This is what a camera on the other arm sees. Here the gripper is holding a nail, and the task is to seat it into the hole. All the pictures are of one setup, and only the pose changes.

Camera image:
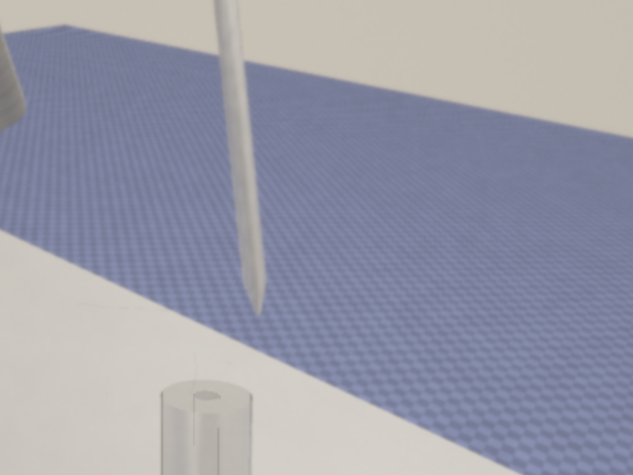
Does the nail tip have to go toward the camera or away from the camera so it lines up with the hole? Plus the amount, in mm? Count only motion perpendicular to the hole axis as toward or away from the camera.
Away, 3.6 mm
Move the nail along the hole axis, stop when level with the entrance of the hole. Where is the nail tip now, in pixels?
(257, 409)
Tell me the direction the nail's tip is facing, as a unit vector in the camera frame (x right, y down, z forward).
[0.12, 0.99, 0.11]

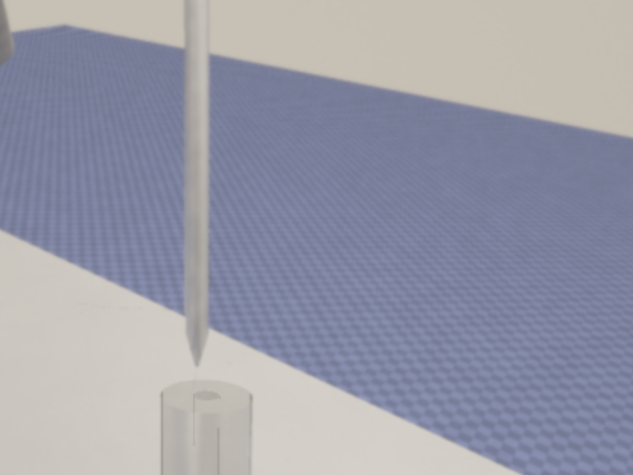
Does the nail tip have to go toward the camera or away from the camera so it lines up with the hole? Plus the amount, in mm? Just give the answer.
Away, 7.1 mm
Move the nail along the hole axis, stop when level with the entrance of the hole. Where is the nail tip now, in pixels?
(196, 419)
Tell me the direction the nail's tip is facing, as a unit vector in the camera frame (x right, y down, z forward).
[0.01, 1.00, 0.08]

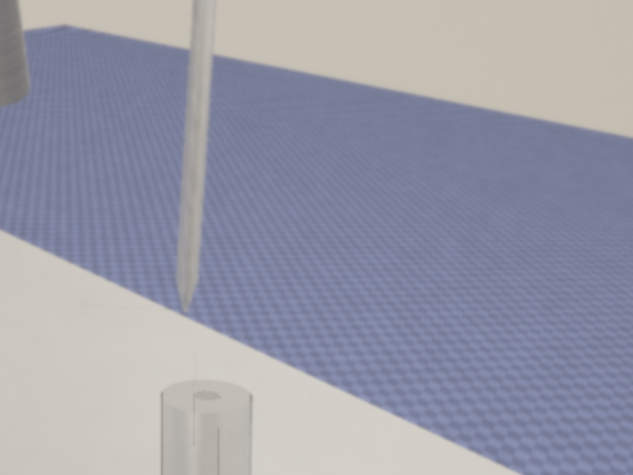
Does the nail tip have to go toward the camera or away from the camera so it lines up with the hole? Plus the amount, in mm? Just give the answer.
Away, 1.0 mm
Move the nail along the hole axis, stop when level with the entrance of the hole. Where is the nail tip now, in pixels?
(184, 398)
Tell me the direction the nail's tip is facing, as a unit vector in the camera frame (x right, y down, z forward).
[-0.05, 0.99, 0.16]

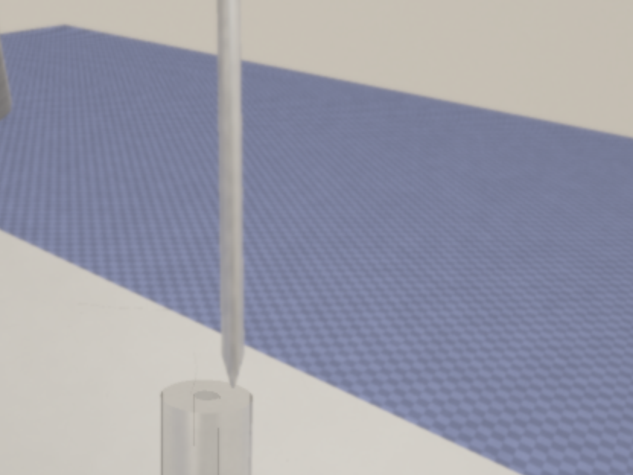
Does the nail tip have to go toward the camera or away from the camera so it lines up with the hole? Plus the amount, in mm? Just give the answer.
Away, 3.2 mm
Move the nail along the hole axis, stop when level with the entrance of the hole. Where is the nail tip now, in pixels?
(232, 406)
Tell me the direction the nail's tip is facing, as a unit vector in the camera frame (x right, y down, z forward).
[0.02, 1.00, 0.06]

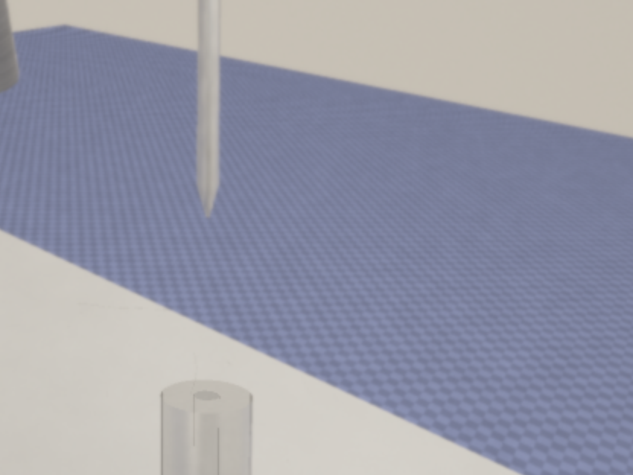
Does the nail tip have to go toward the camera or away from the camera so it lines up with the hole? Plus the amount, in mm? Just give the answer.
0.0 mm
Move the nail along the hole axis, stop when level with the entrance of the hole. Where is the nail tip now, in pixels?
(206, 395)
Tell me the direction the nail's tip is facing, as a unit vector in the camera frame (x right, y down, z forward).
[0.00, 1.00, 0.07]

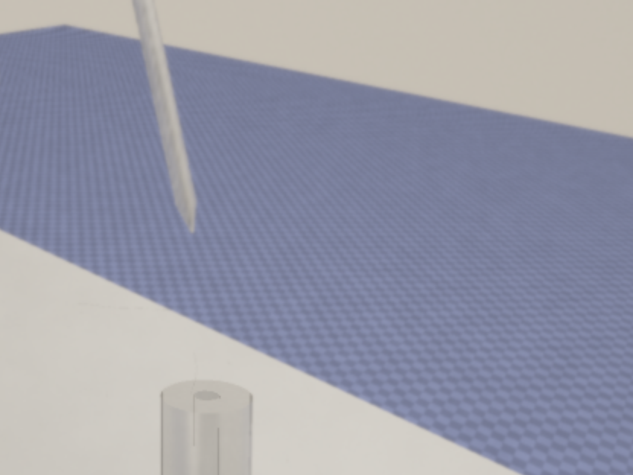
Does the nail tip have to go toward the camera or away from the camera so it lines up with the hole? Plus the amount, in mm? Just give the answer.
Toward, 4.5 mm
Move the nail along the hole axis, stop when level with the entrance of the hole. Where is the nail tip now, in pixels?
(191, 381)
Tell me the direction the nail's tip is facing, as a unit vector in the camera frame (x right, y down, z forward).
[0.22, 0.96, 0.19]

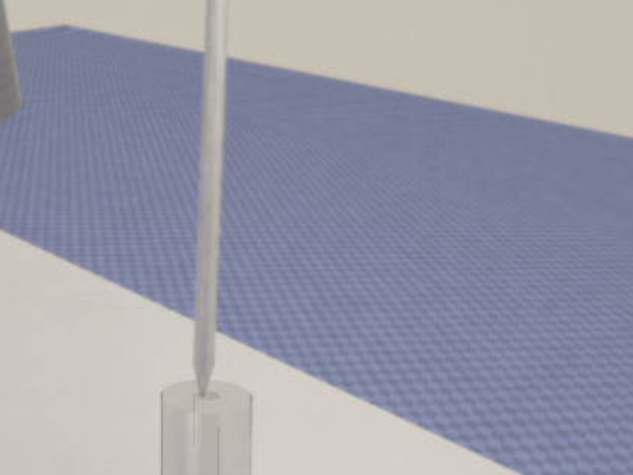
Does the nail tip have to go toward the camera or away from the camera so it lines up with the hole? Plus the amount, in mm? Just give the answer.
Away, 0.8 mm
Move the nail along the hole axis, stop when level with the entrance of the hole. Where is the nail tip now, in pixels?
(202, 397)
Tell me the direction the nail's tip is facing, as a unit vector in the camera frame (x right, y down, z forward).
[-0.03, 1.00, 0.06]

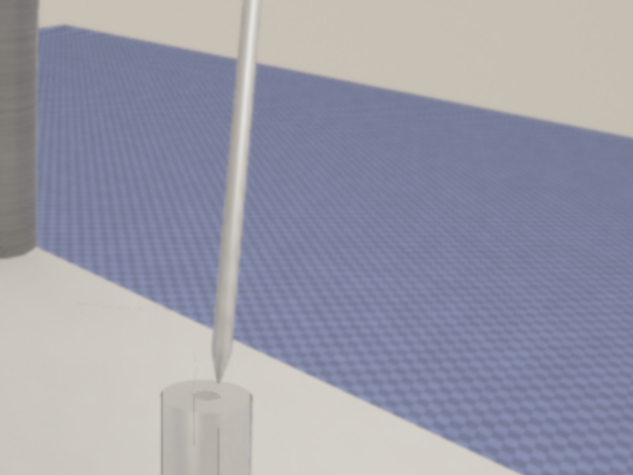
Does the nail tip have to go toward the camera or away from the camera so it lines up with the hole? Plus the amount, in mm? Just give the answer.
Toward, 2.1 mm
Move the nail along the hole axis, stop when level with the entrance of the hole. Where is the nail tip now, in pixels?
(218, 389)
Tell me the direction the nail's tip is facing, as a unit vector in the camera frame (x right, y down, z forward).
[-0.11, 0.97, -0.19]
